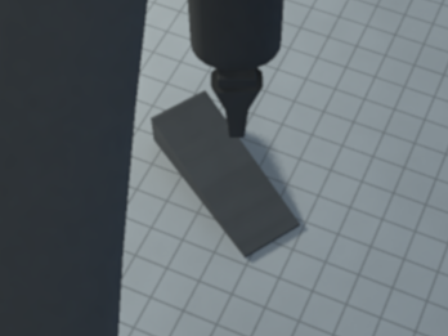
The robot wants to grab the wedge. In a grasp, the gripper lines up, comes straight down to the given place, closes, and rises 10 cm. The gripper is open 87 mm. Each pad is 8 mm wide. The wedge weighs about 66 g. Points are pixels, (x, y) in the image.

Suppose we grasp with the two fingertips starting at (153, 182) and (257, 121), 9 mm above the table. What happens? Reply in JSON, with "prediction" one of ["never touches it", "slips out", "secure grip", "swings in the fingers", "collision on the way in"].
{"prediction": "secure grip"}
